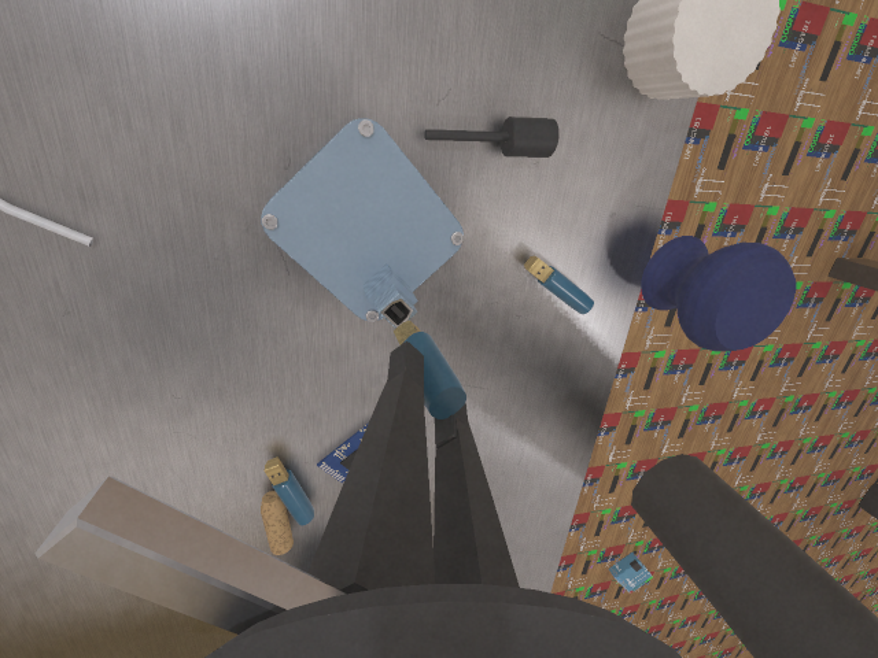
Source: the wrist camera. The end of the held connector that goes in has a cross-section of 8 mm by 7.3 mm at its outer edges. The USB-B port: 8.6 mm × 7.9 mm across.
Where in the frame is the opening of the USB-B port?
(398, 312)
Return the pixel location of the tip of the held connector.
(406, 330)
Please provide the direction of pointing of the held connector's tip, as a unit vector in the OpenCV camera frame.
[-0.33, -0.48, 0.81]
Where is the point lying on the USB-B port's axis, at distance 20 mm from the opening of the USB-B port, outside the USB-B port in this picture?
(407, 334)
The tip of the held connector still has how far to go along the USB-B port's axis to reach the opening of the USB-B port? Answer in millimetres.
12 mm
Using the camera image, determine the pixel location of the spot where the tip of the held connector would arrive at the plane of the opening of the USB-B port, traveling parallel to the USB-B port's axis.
(401, 318)
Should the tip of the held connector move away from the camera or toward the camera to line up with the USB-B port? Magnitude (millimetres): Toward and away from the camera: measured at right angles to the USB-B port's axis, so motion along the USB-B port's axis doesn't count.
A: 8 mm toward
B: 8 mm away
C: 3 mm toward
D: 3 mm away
C
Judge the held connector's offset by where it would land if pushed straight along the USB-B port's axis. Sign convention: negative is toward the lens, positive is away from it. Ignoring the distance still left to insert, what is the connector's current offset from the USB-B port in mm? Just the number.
3
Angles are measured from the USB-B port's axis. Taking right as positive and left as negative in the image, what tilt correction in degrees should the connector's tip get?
3°
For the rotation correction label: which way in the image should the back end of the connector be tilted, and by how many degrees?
Left, 3°
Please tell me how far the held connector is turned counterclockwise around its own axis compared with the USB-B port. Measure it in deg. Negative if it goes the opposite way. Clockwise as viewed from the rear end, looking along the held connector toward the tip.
1
